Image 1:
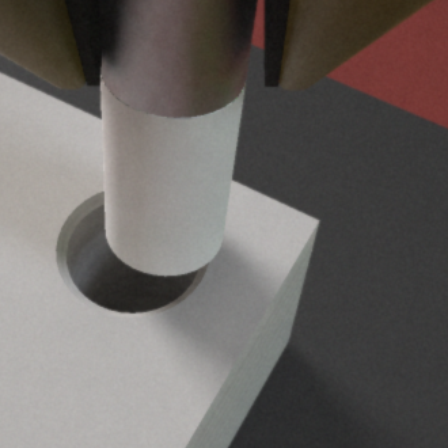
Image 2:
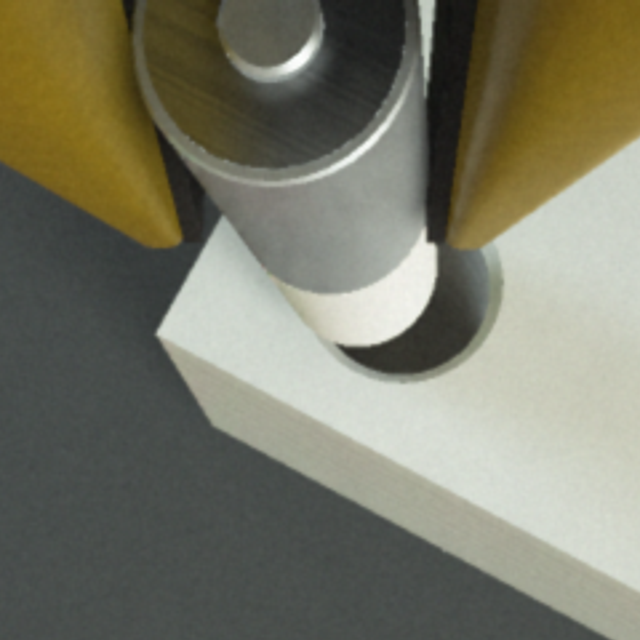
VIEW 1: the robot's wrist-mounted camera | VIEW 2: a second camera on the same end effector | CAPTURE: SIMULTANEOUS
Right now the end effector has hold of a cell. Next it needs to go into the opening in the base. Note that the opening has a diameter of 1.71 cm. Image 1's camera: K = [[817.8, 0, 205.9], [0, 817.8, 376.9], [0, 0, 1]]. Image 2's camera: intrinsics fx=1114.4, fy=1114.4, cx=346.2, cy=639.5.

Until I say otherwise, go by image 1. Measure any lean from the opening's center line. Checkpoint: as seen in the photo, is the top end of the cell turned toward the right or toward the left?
right
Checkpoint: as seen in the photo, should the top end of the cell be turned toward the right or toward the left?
left
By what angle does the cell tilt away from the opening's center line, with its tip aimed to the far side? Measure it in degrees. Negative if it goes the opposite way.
-9
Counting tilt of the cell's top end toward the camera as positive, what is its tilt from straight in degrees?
-9°
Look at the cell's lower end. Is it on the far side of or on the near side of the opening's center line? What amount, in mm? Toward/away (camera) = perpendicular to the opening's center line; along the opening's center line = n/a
0 mm
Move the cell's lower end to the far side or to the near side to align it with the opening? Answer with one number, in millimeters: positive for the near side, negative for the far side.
0
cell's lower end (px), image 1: (164, 232)
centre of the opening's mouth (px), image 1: (133, 248)
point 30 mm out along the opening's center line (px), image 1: (112, 74)
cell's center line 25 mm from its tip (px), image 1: (174, 54)
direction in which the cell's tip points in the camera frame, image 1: [-0.08, 0.53, 0.84]
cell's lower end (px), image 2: (359, 267)
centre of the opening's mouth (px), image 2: (402, 284)
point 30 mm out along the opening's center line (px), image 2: (409, 122)
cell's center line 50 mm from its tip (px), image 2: (272, 31)
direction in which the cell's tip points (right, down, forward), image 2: [0.09, -0.10, 0.99]
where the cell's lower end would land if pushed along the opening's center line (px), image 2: (360, 284)
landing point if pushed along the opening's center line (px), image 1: (165, 249)
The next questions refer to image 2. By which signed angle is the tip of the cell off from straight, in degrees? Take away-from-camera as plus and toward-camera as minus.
+9°
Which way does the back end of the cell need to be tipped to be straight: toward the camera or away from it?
The back end needs to be tipped away from the camera.
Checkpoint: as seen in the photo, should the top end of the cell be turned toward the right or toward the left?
right
